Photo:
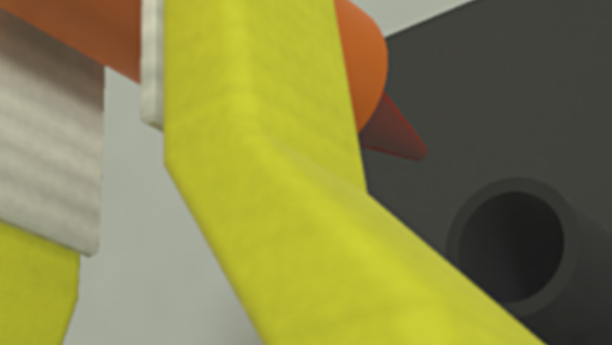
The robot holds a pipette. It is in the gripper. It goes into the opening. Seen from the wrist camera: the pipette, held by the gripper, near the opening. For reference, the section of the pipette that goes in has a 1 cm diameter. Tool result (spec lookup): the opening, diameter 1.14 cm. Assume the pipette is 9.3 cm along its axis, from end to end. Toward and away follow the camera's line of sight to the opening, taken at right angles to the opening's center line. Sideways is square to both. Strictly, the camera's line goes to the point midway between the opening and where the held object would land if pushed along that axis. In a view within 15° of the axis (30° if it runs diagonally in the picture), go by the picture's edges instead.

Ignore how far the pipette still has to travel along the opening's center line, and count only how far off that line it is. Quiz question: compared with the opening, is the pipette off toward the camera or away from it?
Away from it
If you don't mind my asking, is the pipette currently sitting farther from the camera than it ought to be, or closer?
farther
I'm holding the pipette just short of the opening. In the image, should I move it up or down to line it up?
down
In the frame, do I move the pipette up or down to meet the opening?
down
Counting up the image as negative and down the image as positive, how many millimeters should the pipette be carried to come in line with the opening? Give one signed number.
+3 mm
